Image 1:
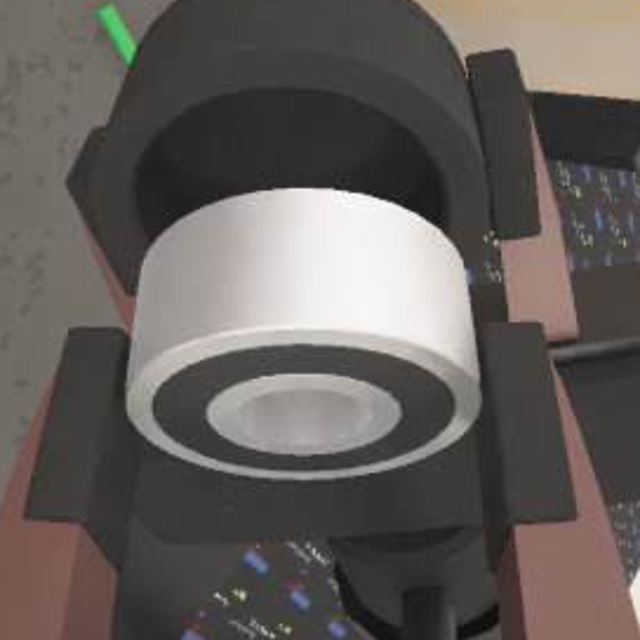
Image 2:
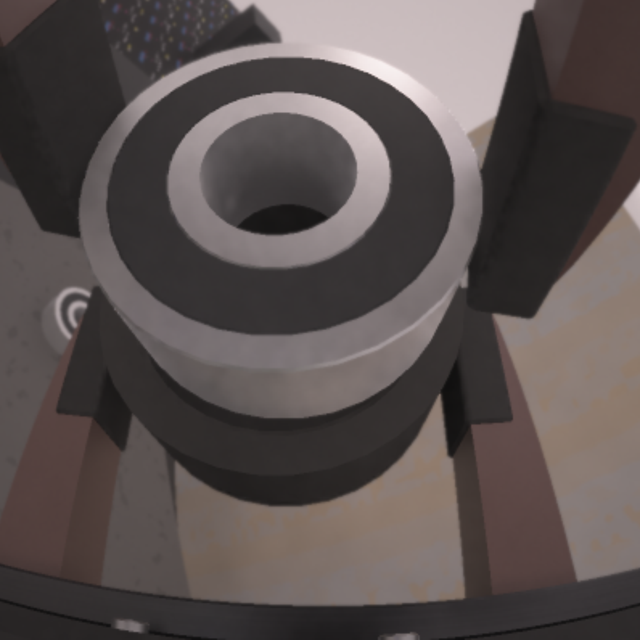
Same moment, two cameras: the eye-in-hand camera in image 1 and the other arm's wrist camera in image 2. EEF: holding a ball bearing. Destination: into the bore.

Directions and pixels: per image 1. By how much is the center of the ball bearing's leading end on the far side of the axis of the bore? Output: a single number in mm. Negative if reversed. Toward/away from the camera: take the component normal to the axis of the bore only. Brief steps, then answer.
Image 1: leading end at (302, 296), bore at (288, 220)
Image 2: leading end at (286, 255), bore at (278, 290)
Let g be the gap along the axis, d the offset away from image 1's camera, and s the offset to the right in image 1
s ≈ 2.8 mm
In image 1 it looks 10.6 mm out along the axis: 0.71 g + 0.71 d - 0.01 s = 10.6
In image 2 it looks 4.8 mm out along the axis: 0.55 g - 0.74 d - 0.38 s = 4.8
Solving: g = 13.1 mm, d = 1.8 mm
Answer: 1.8

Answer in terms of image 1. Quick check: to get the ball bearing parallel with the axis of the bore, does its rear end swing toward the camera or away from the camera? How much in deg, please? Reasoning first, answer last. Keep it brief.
If it were straight, the ball bearing would be seen about 50° from end-on
It's seen about 57° from end-on
Its rear end leans 57 - 50 = 7° away from the camera, so its leading end points toward the camera
Answer: 7° toward

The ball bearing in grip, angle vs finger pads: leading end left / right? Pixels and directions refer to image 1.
left

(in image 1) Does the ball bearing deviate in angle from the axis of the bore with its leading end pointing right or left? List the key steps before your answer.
Leading end at (302, 296)
10 mm back along its center line: (303, 357)
If it were straight, that would be at (300, 353)
The difference has a component of 3.3 px right
At about 7.42 px/mm, that's 3.3 / 7.42 = 0.4 mm
Its rear end leans asin(0.4 / 10) = 2° that way, so its leading end points left
Answer: left
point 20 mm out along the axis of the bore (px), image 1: (280, 324)
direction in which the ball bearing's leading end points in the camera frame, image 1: [-0.05, -0.80, 0.59]
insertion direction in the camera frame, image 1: [-0.02, -0.73, 0.68]
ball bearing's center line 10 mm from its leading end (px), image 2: (282, 215)
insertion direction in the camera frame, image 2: [-0.01, 0.61, 0.79]
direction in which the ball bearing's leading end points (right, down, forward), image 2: [-0.02, 0.52, 0.86]
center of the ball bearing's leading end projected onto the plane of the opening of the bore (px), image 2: (290, 304)
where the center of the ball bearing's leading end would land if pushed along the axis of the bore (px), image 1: (306, 229)
